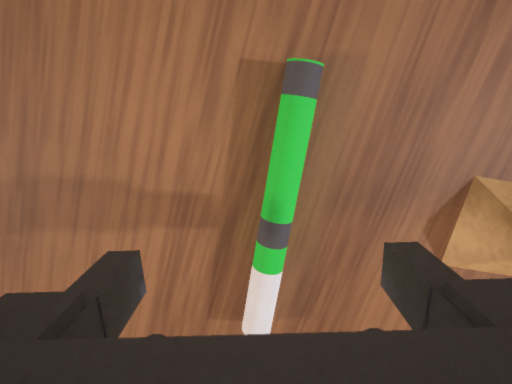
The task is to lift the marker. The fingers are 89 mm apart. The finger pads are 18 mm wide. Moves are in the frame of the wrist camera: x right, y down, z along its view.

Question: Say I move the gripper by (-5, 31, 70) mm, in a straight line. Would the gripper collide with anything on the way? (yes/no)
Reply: yes

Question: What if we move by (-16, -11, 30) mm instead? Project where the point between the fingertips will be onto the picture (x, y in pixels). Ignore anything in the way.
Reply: (226, 228)

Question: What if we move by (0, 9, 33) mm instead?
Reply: (260, 268)

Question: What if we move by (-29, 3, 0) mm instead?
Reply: (183, 275)
